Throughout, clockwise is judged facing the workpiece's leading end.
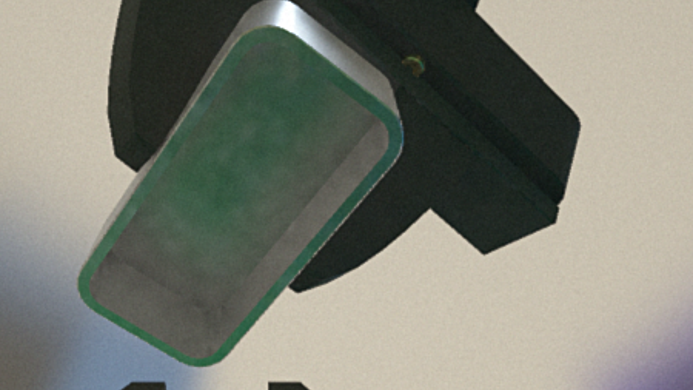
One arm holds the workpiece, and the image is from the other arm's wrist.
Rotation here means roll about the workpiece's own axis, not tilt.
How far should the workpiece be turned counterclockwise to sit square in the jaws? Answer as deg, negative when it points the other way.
-4

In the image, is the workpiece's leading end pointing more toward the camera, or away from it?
toward
